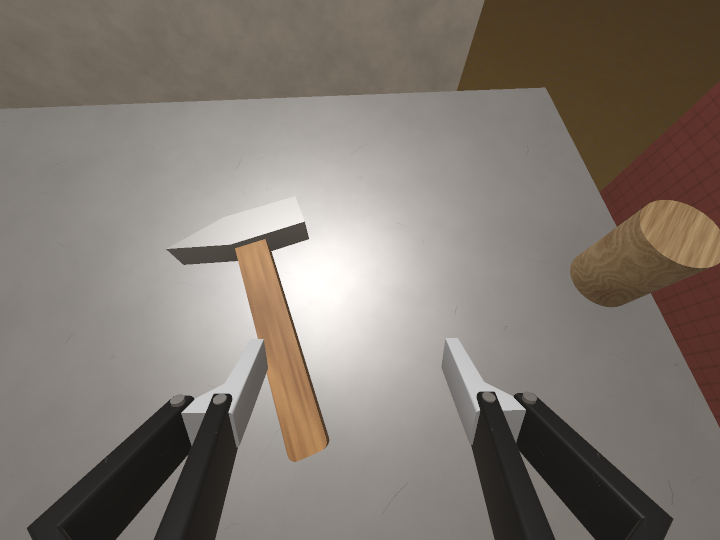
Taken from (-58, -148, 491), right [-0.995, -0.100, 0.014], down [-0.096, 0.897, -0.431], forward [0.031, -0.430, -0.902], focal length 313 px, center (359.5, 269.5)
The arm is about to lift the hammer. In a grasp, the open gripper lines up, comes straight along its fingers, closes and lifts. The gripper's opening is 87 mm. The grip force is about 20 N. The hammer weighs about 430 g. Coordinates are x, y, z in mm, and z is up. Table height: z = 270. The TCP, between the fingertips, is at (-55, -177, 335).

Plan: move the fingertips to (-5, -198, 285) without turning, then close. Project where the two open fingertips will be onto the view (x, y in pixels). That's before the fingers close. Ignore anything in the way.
(218, 328) and (348, 327)

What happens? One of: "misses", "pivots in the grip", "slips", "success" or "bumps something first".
pivots in the grip

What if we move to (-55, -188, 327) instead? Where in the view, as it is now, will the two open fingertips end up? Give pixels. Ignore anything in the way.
(274, 335) and (439, 334)

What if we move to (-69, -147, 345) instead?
(277, 426) and (485, 425)

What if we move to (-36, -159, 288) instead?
(249, 396) and (393, 395)

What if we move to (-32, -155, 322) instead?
(216, 399) and (391, 397)

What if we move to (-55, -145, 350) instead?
(238, 429) and (453, 427)

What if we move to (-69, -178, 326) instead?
(298, 358) and (466, 357)
